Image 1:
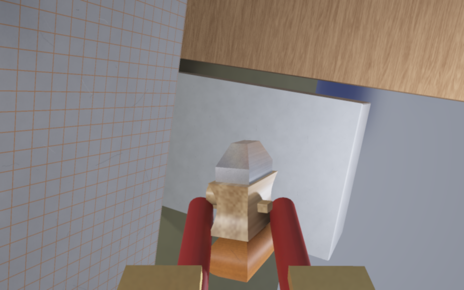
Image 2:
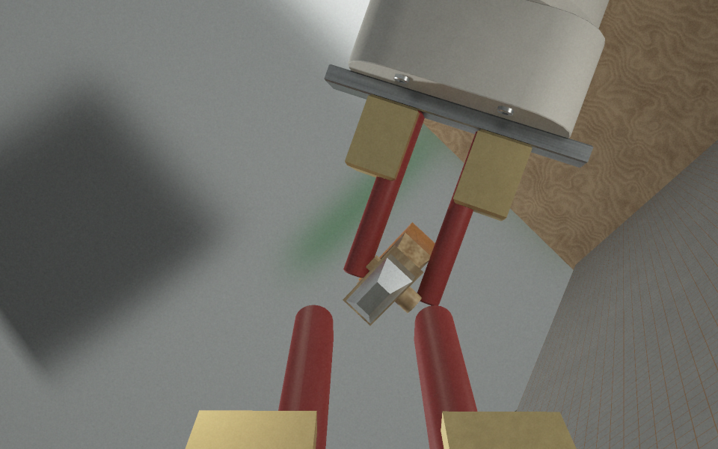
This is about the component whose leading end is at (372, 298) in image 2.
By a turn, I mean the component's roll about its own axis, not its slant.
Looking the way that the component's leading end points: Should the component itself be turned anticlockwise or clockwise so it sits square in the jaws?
clockwise
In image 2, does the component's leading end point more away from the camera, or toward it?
toward
